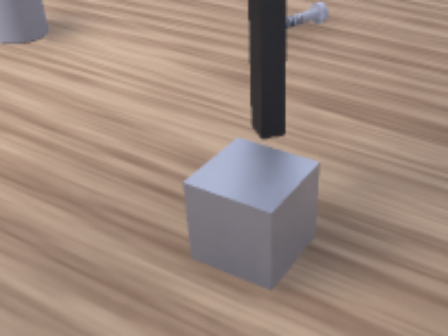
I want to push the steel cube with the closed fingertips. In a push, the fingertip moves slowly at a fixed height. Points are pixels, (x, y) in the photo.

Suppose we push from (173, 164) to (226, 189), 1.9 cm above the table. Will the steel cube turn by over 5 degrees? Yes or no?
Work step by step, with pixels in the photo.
In the photo, it goes mostly right.
The center of mass is at (254, 211). Projected to the push's height, it's at (253, 200).
The push's line passes through the center of mass.
Pushing right, through the center of mass, slides it with almost no turn.
Answer: No
